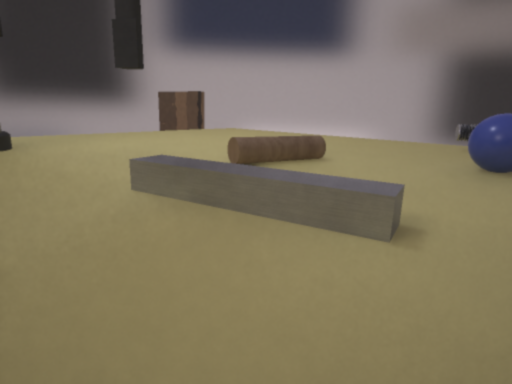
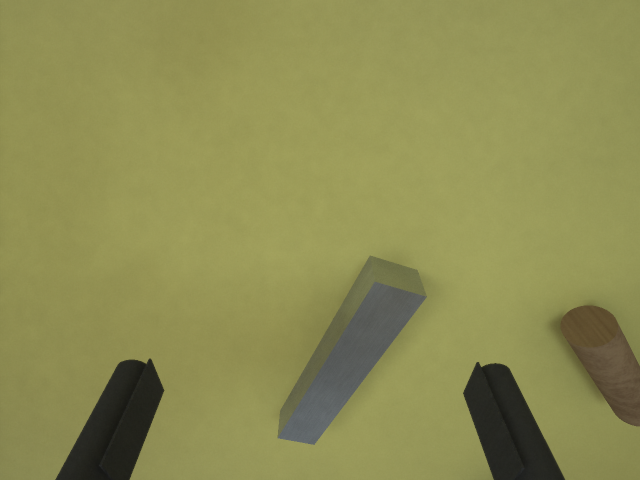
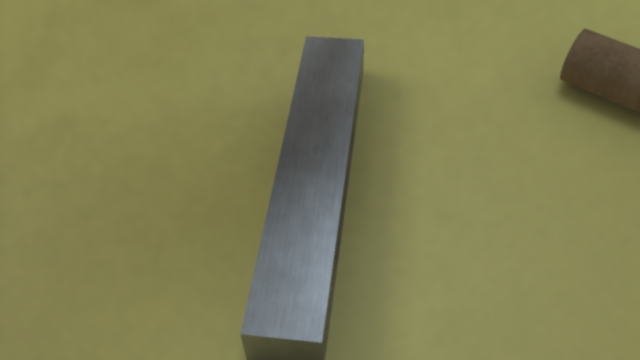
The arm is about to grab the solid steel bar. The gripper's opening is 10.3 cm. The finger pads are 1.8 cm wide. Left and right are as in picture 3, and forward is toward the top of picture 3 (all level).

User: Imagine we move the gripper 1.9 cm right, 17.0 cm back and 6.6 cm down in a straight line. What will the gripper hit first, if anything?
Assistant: Nothing
